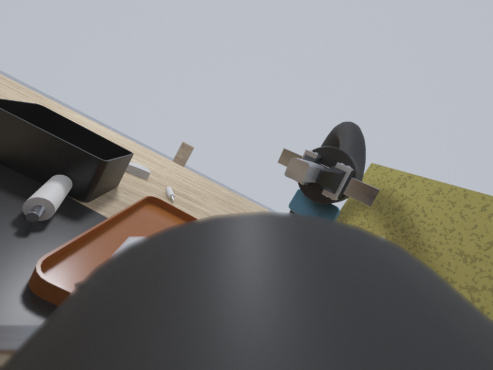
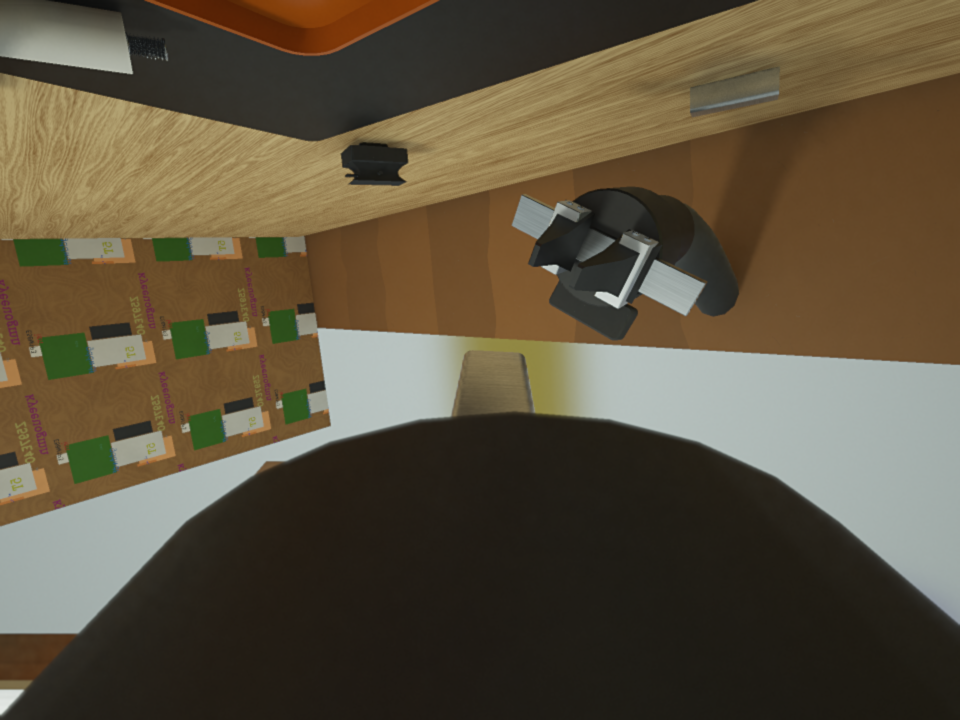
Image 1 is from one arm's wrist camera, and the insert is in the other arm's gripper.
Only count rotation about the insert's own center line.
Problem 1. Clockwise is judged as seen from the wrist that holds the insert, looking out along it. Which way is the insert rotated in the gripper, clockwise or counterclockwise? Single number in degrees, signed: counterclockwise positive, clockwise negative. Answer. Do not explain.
-2
